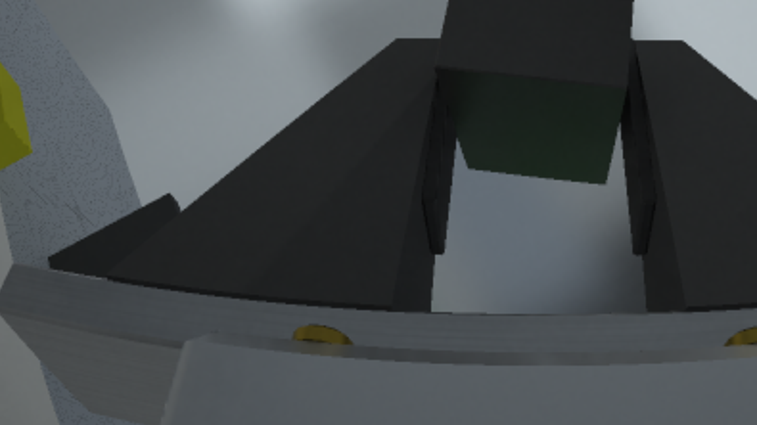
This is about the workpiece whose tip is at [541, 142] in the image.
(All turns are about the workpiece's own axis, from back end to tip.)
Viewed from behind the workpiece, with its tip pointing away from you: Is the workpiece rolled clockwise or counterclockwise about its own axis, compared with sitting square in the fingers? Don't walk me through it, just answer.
clockwise
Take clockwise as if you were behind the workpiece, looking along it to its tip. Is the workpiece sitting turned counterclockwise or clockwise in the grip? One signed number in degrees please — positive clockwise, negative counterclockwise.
+7
